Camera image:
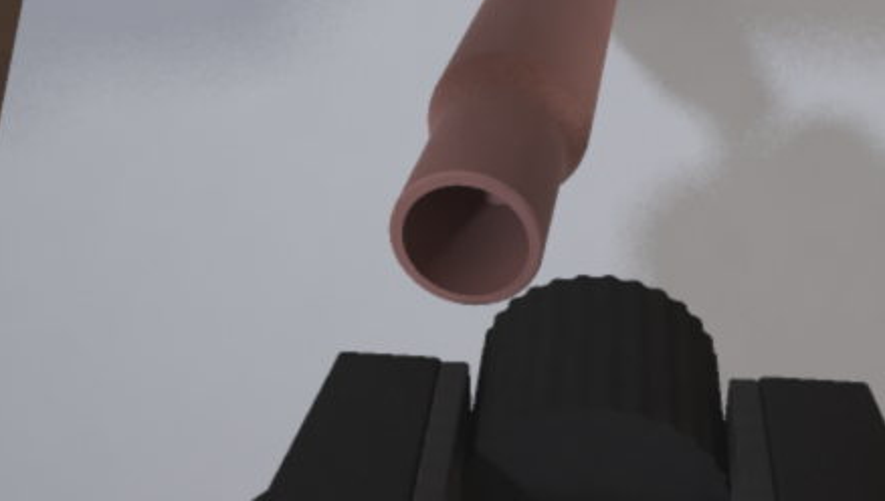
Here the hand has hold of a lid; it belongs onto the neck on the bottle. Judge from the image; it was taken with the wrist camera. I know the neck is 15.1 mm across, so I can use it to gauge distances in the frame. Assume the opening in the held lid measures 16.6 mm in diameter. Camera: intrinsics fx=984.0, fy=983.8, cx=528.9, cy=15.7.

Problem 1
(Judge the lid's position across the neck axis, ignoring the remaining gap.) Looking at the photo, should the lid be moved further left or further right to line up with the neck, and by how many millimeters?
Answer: Further left, 14.8 mm
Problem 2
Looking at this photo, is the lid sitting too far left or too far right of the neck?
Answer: It's sitting too far right.
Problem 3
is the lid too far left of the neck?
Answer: no
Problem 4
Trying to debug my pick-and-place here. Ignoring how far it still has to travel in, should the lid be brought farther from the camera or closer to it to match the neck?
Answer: Closer
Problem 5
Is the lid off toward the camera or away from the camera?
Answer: away from the camera
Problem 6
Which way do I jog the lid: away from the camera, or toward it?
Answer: toward
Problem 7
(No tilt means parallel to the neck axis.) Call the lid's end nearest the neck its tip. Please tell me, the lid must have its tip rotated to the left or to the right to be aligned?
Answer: To the right.
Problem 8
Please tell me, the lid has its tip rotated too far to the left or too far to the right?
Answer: Too far to the left.
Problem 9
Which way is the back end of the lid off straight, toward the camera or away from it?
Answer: Away from the camera, by 6°.
